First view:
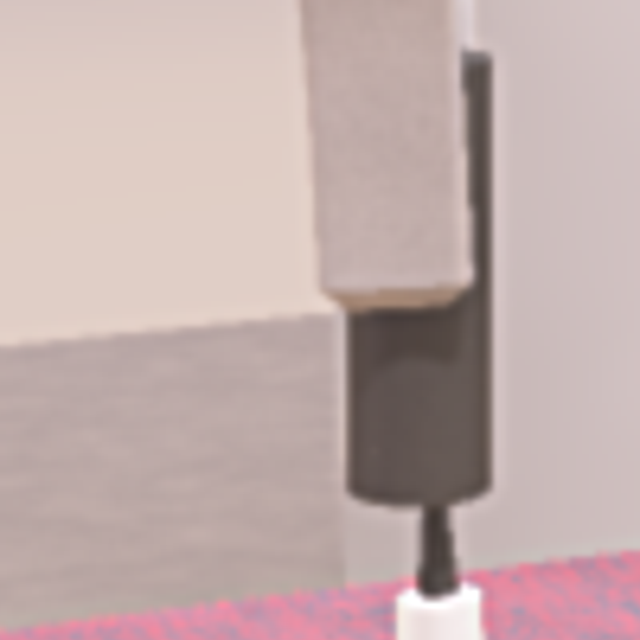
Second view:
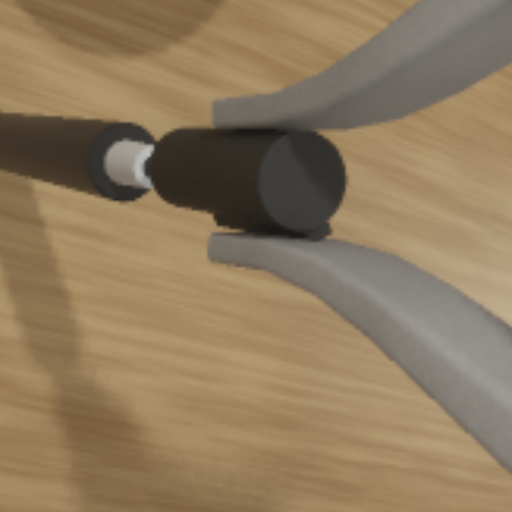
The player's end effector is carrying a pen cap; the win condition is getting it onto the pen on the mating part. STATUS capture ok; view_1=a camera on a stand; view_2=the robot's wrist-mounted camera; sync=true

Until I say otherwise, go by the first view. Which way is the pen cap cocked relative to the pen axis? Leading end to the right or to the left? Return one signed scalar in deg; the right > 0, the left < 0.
-2.2

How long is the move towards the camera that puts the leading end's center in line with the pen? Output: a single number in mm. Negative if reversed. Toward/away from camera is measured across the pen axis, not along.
-0.6

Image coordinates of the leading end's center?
(418, 491)

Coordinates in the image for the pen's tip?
(435, 501)

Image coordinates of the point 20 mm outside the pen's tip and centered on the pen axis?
(427, 285)

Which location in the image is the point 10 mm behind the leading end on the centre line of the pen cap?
(419, 384)

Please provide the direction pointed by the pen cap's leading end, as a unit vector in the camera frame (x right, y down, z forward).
[-0.02, 1.00, 0.08]

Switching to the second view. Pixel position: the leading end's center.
(185, 167)

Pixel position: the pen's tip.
(174, 171)

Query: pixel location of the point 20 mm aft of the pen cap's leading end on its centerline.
(237, 173)

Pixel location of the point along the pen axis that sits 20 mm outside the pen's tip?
(230, 181)

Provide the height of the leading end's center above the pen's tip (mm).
1.2 mm

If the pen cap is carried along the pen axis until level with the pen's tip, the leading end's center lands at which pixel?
(182, 167)

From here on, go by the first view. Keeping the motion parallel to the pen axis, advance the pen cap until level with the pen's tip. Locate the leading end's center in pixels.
(419, 504)
